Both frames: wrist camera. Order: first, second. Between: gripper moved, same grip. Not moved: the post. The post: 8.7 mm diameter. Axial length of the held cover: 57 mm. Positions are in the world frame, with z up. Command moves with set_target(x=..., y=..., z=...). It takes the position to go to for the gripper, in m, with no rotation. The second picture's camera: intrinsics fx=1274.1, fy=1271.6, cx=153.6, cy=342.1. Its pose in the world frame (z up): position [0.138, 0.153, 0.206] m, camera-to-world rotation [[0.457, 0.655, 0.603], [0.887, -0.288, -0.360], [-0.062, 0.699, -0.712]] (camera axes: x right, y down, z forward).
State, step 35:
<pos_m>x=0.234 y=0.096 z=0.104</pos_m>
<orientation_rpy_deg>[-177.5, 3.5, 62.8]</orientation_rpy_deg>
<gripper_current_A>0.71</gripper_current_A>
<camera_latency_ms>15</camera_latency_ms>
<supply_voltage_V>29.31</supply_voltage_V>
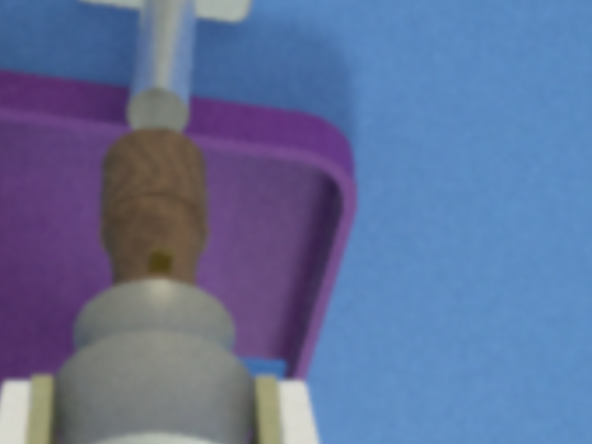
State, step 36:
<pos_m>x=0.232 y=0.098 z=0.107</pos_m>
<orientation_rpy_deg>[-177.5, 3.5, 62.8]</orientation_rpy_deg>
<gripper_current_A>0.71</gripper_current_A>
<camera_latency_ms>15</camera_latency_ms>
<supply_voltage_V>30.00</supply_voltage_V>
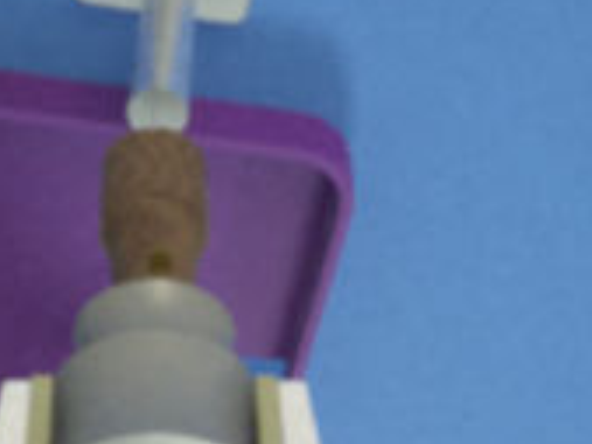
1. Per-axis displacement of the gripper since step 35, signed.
x=-0.002 y=0.002 z=0.003

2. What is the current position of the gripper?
x=0.232 y=0.098 z=0.107
